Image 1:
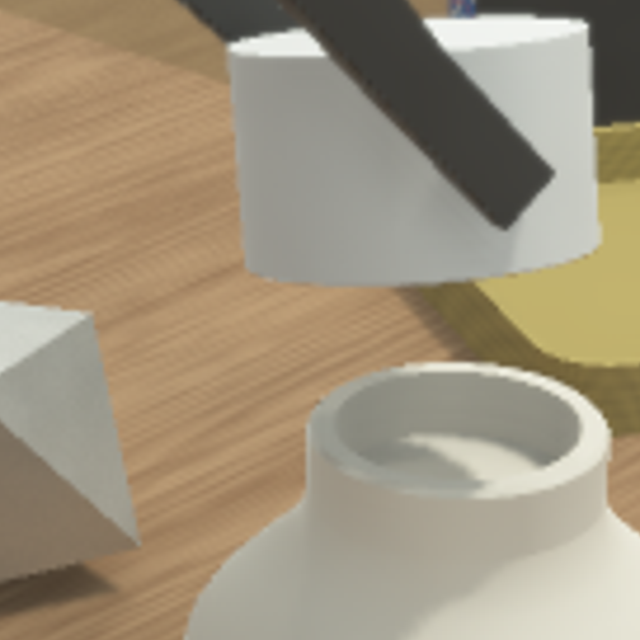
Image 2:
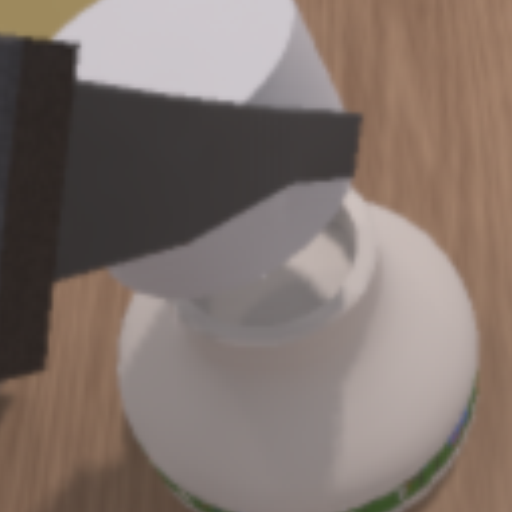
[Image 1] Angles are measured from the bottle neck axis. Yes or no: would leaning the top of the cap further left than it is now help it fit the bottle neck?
no

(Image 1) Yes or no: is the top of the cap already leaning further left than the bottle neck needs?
yes

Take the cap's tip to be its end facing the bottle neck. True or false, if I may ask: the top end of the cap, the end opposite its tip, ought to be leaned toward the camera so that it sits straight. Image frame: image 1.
True

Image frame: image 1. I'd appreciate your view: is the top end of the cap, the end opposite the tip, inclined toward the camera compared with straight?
No

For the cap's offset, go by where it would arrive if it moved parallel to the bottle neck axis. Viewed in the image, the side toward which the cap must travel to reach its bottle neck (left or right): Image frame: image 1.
Right

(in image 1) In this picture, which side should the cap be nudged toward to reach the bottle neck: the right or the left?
It should be nudged toward the right.

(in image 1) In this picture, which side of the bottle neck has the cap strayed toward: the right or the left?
It has strayed toward the left.

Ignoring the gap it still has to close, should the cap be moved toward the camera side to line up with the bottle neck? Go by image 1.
No
